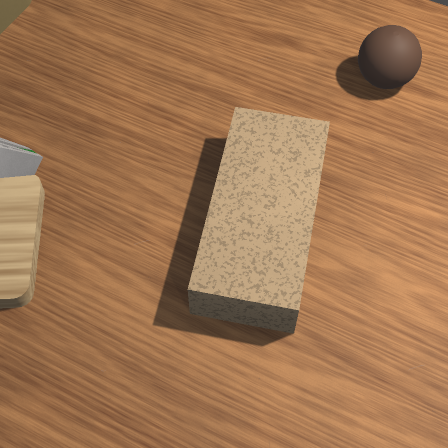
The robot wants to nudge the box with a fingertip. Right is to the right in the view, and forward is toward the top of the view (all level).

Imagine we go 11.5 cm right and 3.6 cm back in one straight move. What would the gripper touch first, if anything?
Nothing
